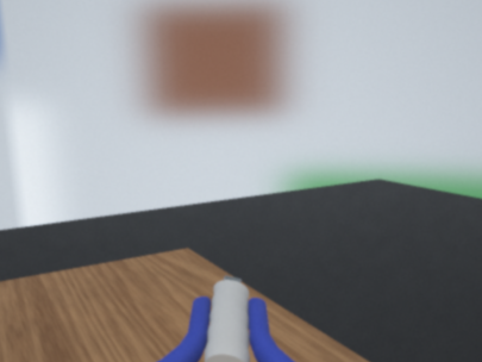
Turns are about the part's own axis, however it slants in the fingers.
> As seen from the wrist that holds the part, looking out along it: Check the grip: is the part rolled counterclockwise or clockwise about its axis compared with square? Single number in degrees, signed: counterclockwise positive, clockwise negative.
-12
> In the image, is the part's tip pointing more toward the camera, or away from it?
Away
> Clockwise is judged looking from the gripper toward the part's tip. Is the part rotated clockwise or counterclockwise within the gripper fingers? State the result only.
Clockwise
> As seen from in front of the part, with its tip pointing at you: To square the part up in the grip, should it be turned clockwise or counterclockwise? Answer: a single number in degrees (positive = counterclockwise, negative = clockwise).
-12
